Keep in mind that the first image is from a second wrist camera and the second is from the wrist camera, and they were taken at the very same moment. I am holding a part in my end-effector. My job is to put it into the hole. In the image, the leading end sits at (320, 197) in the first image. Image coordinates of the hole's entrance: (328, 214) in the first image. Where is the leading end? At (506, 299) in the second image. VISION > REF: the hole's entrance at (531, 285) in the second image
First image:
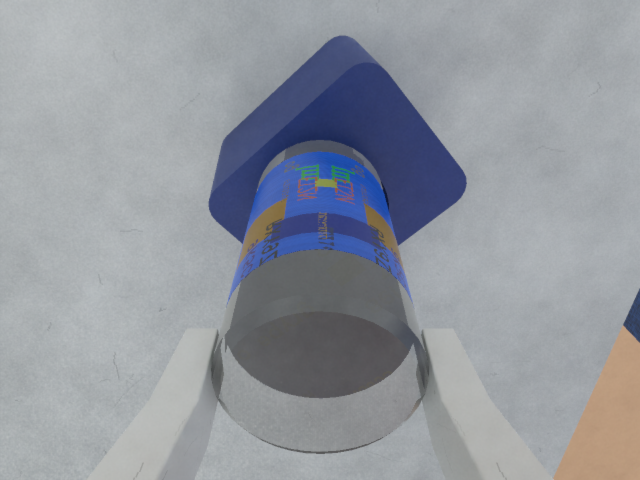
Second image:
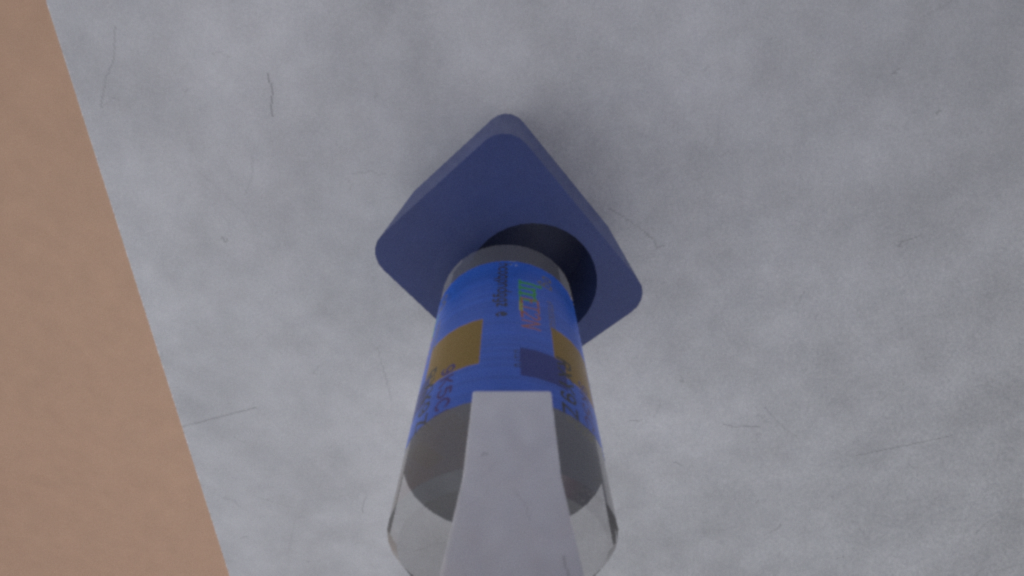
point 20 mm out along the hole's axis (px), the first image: (335, 245)
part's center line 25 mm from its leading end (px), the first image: (320, 237)
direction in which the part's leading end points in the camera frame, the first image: [0.00, -0.50, 0.86]
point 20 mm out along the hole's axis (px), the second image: (534, 316)
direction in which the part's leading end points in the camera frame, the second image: [0.00, -0.52, 0.86]
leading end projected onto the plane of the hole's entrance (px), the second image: (507, 294)
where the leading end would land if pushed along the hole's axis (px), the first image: (318, 193)
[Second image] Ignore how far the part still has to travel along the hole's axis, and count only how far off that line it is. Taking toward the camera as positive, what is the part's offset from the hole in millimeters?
-2.7 mm
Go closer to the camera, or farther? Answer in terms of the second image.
Closer.
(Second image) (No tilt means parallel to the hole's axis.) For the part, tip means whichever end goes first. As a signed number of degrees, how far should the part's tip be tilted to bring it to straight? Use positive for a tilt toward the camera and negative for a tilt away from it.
-5°
